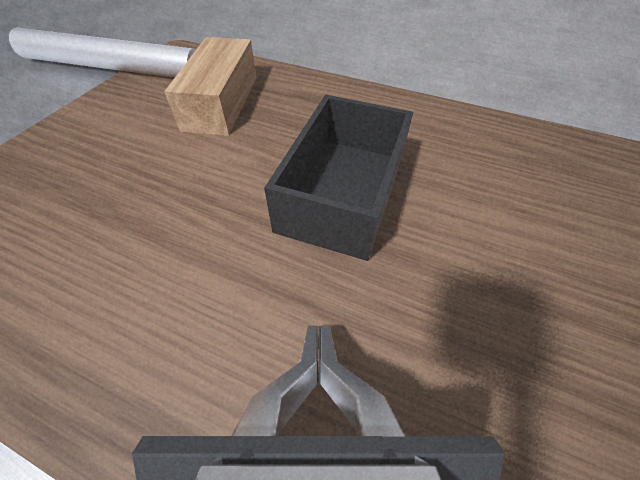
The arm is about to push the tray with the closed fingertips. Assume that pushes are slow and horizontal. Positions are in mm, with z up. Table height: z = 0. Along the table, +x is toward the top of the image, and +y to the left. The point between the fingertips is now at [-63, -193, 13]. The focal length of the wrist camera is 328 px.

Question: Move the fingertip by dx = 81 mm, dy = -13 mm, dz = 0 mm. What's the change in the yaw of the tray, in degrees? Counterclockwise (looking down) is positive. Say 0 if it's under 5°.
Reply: 0
